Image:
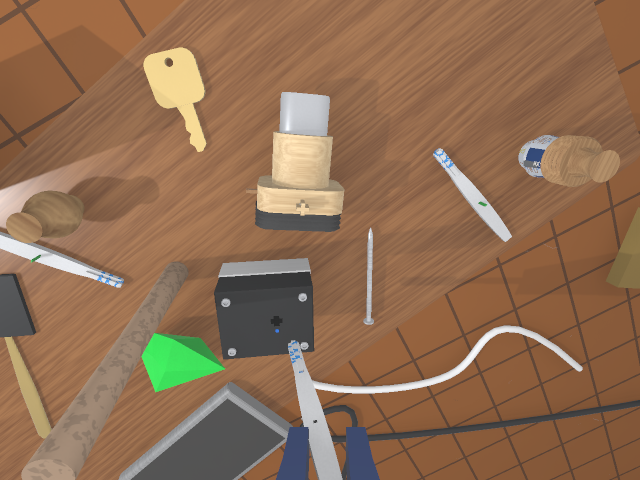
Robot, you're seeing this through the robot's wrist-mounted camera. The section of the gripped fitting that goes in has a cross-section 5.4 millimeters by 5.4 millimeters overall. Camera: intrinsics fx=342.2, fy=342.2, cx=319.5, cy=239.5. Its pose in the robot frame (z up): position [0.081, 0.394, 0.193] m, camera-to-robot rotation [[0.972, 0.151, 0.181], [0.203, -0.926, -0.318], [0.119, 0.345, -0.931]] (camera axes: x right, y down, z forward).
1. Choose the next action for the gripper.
Tilt the gripped fitting's tail end 9° left and 8° closer to the camera, pivoting on its tip. Move the gripped fitting 0.78 cm left and 0.35 cm closer to the camera. Then guide it straight in.
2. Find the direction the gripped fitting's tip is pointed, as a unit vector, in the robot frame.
[-0.18, 0.11, -0.98]
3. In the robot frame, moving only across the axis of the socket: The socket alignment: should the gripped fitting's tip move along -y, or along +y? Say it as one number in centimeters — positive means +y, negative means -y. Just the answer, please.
0.19
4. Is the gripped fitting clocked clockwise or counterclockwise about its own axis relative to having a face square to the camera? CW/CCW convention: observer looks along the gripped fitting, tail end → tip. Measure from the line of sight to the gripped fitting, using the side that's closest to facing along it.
clockwise
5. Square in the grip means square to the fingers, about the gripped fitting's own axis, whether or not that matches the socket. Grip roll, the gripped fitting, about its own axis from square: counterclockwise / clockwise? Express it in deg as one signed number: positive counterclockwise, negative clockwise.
-2
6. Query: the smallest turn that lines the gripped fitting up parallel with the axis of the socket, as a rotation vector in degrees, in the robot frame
[-6, -10, 0]
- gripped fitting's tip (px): (292, 343)
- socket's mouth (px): (276, 321)
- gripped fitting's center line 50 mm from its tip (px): (319, 441)
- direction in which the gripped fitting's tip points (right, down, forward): [-0.27, -0.47, 0.84]
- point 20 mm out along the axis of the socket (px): (276, 345)
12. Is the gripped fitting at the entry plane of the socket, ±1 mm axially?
no
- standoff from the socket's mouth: 1.51 cm
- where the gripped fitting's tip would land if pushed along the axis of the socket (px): (291, 325)
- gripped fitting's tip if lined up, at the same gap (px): (276, 338)
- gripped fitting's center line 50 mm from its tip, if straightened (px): (299, 431)
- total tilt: 12°
